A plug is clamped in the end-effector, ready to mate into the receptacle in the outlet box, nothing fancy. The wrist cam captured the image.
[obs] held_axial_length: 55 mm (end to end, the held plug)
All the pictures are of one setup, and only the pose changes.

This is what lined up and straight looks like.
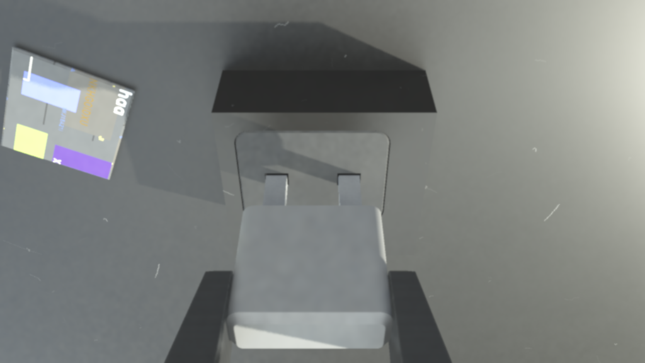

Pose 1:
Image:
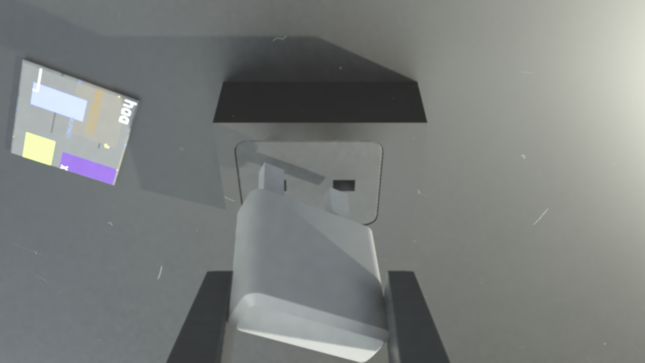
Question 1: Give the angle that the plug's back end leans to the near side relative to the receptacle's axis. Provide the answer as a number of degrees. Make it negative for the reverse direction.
1.5
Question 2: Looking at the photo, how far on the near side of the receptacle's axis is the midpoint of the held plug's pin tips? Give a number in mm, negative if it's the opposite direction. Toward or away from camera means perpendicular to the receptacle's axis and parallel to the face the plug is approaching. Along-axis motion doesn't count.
5.7
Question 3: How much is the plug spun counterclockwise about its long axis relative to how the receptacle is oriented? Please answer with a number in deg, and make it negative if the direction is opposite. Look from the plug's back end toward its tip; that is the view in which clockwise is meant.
-28.6
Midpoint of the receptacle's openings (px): (309, 185)

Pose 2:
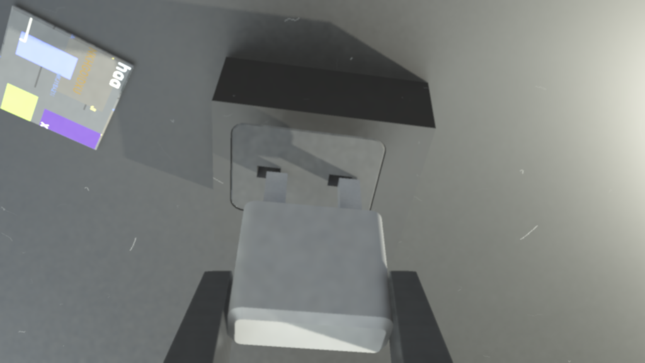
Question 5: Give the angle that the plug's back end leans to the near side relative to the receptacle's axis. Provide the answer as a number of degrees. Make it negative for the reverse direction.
2.3
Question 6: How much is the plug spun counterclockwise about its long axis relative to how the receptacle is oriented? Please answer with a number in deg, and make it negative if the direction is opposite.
0.1
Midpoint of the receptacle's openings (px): (304, 177)

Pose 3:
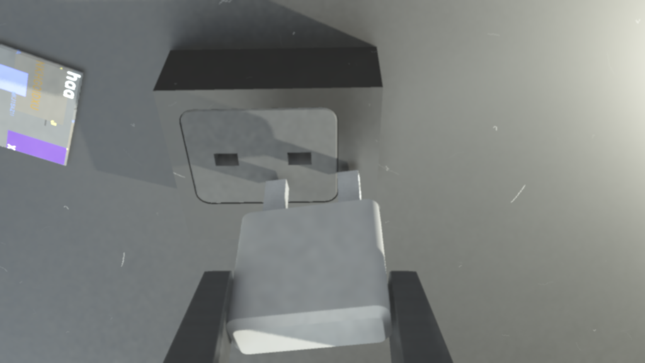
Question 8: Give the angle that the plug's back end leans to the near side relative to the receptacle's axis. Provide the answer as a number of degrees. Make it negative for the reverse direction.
0.0
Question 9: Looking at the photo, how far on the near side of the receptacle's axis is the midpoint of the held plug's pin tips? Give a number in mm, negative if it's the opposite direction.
-5.1
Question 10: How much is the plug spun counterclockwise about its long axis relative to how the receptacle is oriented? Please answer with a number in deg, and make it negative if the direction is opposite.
8.1
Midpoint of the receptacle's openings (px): (263, 159)

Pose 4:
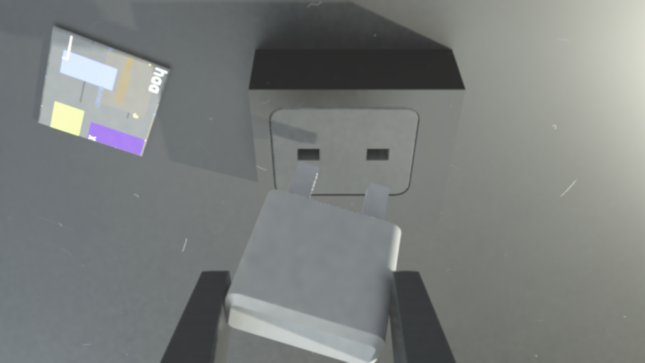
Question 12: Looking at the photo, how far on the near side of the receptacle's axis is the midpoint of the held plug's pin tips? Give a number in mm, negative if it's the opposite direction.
0.1
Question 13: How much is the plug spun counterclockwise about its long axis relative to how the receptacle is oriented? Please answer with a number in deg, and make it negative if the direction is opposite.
-11.7
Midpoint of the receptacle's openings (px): (343, 154)

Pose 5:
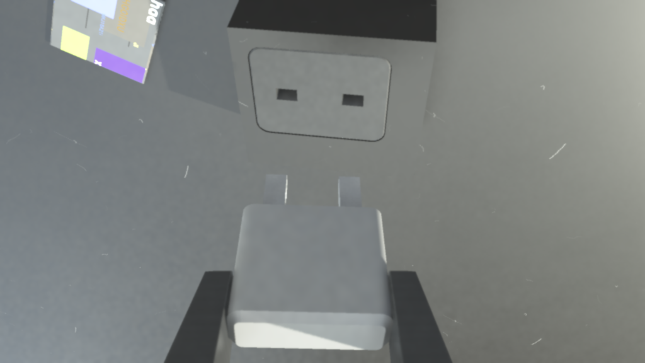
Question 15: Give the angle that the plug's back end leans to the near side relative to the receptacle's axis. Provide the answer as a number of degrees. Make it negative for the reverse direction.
8.8
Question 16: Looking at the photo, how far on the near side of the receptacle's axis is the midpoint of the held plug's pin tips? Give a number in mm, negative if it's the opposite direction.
-7.4
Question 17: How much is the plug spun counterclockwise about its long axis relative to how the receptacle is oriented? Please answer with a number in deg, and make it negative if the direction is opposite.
-2.3
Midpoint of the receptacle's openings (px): (319, 97)

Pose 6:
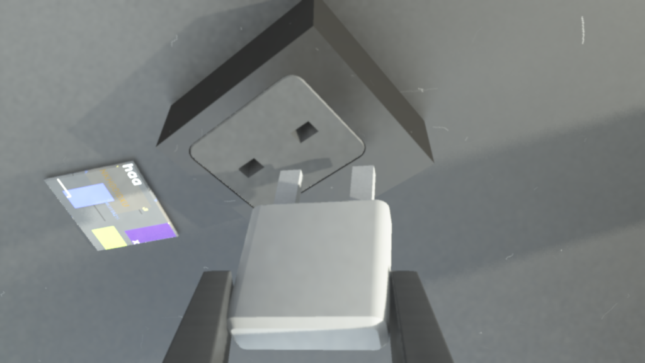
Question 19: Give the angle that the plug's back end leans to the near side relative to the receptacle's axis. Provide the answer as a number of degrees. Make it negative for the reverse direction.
-5.3
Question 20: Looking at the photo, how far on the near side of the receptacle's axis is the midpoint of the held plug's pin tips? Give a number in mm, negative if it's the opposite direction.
-2.0
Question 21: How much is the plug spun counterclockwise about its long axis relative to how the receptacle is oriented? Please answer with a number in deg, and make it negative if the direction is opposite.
-29.2
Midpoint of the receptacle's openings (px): (277, 150)

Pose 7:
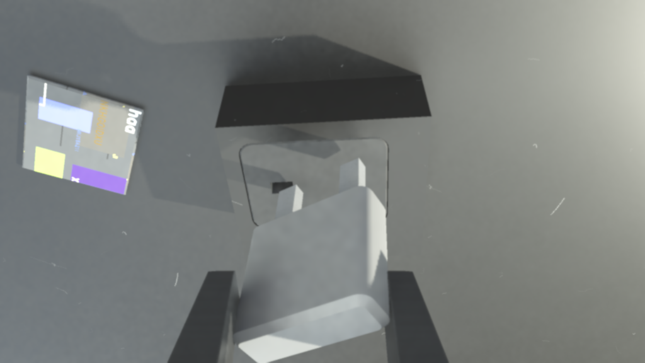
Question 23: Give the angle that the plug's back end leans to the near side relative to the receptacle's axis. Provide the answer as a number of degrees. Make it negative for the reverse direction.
-0.6
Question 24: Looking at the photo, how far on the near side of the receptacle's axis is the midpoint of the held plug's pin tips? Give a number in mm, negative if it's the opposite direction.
6.2
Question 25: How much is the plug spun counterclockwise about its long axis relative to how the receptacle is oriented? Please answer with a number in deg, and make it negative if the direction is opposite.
27.7
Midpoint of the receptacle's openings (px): (316, 186)
